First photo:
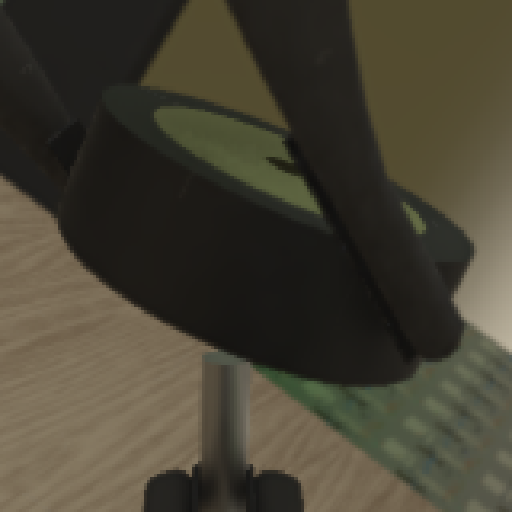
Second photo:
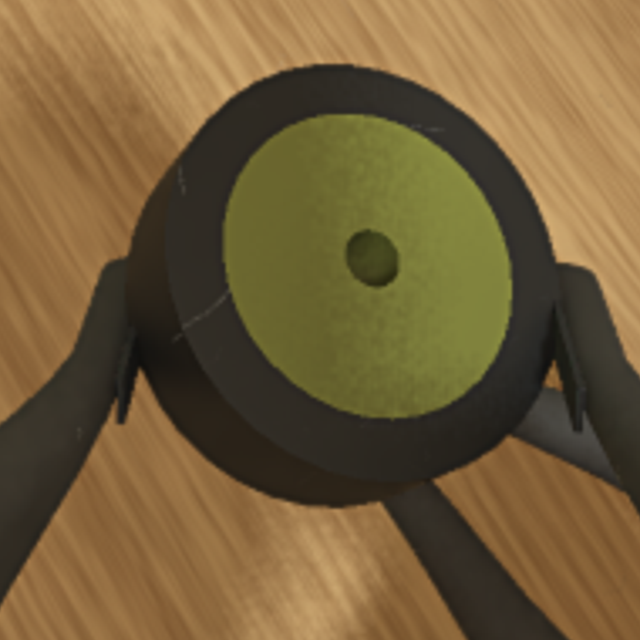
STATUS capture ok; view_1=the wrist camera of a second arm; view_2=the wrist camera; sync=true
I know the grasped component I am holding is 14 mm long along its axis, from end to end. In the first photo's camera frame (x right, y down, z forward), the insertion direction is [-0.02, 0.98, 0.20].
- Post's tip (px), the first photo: (226, 357)
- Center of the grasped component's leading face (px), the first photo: (236, 289)
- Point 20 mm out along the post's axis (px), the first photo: (230, 171)
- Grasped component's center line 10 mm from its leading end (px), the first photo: (275, 202)
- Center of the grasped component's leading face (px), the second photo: (316, 302)
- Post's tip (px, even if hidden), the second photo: (277, 293)
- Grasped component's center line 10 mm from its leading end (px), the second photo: (356, 271)
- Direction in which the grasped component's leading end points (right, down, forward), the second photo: [-0.38, 0.45, 0.81]
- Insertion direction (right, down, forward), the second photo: [-0.10, 0.26, 0.96]
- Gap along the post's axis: 8 mm
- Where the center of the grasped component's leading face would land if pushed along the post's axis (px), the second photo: (308, 307)
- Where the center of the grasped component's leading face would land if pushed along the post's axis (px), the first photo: (234, 367)

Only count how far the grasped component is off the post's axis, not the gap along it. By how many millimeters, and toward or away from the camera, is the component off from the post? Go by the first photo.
4 mm toward the camera.

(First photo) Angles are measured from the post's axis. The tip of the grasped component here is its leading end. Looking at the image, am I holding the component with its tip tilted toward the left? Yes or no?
Yes

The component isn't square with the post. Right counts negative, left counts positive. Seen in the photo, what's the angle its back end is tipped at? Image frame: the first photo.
-21°

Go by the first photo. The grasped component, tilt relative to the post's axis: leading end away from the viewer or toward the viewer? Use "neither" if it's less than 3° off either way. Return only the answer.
Away

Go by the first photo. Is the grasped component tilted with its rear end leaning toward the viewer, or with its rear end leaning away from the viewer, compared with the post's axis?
Toward

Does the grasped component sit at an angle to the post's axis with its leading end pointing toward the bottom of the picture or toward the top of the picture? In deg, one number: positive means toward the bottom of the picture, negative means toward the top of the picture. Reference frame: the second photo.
13

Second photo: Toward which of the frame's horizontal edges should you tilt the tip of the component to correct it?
Toward the top edge
